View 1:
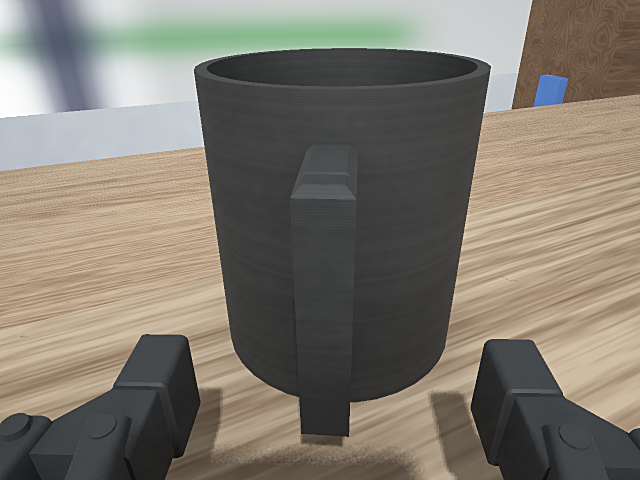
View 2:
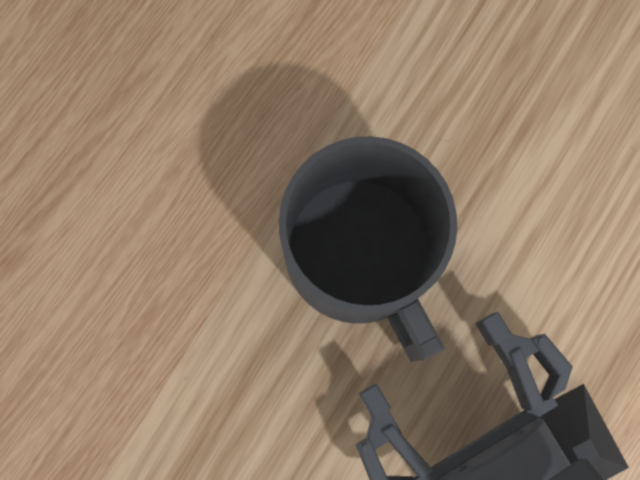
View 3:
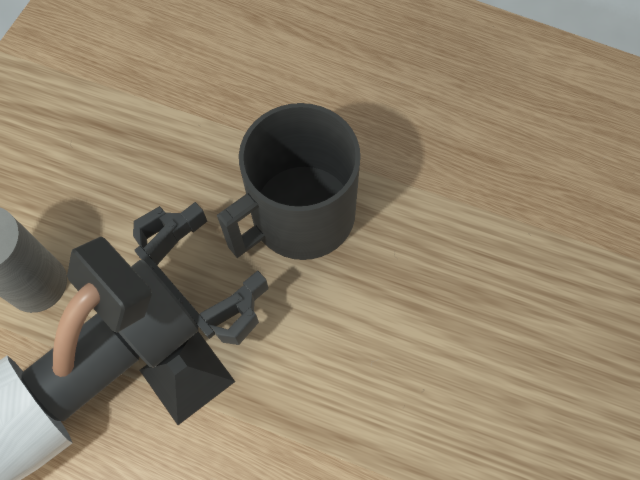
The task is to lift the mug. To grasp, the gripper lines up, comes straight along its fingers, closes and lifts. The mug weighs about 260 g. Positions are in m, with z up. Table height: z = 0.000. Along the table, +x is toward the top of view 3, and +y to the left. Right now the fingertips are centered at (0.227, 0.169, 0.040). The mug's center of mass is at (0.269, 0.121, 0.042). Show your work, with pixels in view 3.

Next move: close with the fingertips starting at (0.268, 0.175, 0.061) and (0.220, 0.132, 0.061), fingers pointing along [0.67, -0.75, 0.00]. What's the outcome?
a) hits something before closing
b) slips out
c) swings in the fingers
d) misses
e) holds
Open fingertips: (223, 185) and (278, 243)
Their height above the table: 0.061 m
Way in: clear.
The fingers overlap it by 0.024 m from their tips.
Width at the pads: 0.009 m
Once gripped, the pads press on it head-on.
Weight: about 260 g
Center of mass: (296, 194)
The pads can hold that.
Answer: e
